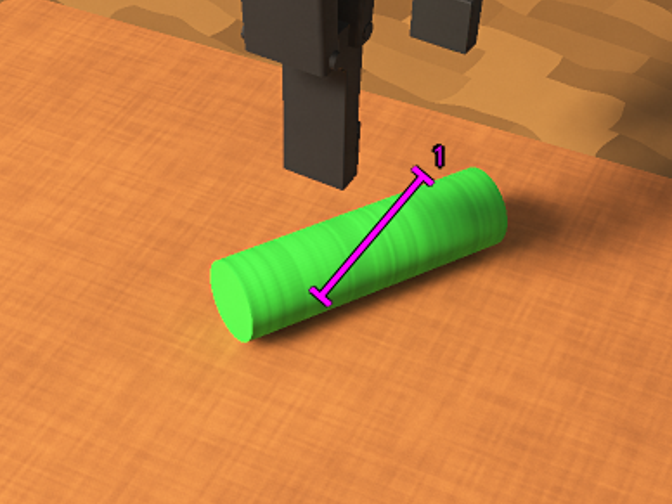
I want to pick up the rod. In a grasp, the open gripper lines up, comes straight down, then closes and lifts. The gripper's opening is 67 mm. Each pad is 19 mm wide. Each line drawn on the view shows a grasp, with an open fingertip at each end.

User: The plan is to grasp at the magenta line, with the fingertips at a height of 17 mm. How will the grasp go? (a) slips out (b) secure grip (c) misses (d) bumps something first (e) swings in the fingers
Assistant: d
